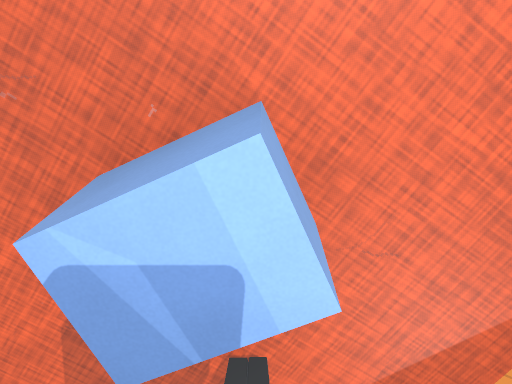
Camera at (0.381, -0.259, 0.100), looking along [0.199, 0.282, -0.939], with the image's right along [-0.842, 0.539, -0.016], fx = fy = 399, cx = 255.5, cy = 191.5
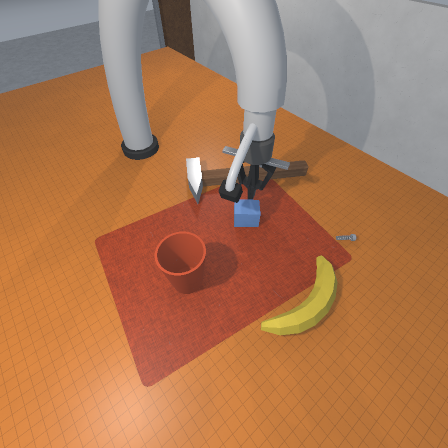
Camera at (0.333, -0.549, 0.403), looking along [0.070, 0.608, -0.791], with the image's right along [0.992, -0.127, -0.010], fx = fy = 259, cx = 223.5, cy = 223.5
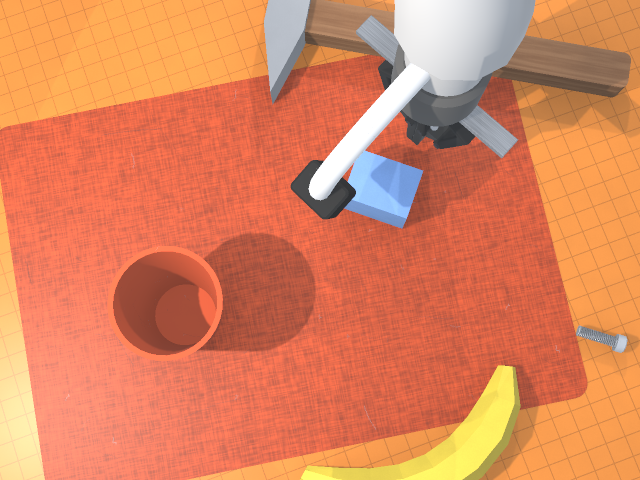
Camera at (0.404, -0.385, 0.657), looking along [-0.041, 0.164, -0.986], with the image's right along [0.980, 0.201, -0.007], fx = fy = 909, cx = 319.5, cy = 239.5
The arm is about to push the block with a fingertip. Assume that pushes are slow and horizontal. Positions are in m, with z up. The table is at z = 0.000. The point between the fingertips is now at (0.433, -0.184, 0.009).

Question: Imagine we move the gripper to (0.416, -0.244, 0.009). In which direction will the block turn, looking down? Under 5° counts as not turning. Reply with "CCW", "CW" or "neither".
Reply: CW

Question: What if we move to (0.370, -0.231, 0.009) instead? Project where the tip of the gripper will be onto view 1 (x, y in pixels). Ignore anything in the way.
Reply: (368, 131)
